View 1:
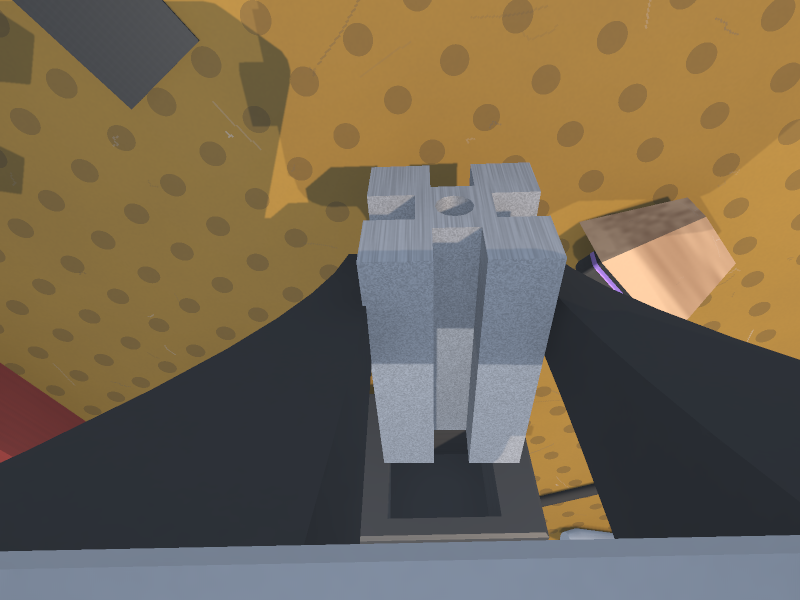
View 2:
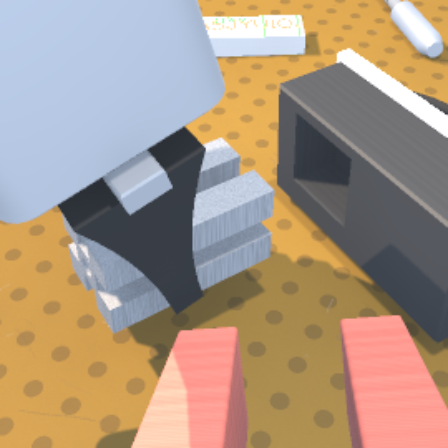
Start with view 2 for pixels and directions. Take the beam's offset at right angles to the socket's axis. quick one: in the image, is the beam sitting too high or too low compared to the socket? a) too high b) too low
a
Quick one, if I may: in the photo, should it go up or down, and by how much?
Down, 1 mm
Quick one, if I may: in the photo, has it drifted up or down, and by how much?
Up, 1 mm
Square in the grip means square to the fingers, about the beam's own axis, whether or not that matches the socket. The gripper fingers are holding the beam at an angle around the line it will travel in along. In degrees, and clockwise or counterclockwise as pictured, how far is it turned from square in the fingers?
2 degrees, clockwise
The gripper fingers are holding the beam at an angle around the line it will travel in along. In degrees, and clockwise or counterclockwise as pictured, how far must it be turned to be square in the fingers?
2 degrees, counterclockwise
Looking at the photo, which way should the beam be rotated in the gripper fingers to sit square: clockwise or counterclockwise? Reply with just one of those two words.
counterclockwise
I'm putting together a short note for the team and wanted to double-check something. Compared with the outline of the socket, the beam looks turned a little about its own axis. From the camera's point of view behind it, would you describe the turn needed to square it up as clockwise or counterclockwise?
Counterclockwise
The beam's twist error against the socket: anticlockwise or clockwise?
The twist error is clockwise.
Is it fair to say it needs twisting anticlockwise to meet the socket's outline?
Yes
